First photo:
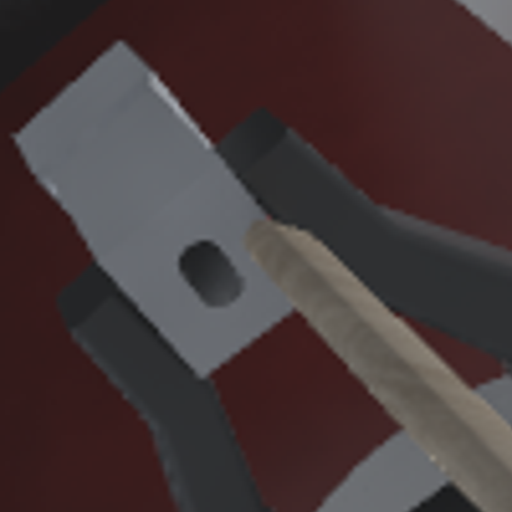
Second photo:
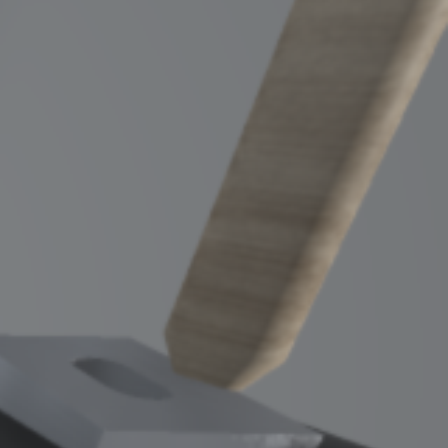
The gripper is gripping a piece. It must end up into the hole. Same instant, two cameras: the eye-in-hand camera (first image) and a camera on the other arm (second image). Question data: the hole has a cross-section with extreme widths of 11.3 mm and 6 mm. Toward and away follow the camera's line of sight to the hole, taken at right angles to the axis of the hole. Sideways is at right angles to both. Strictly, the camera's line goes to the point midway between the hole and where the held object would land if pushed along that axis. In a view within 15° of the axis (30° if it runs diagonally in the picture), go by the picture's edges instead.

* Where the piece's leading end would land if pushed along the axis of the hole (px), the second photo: (206, 380)
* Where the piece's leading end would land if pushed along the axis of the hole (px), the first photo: (268, 232)
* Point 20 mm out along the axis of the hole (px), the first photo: (257, 336)
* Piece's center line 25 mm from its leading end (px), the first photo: (339, 306)
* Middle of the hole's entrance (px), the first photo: (211, 274)
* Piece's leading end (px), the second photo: (206, 379)
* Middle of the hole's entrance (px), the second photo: (118, 377)
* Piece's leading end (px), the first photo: (269, 233)
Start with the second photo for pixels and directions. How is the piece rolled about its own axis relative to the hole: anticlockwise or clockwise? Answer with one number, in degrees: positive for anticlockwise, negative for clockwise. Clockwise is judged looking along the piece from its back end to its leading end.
29
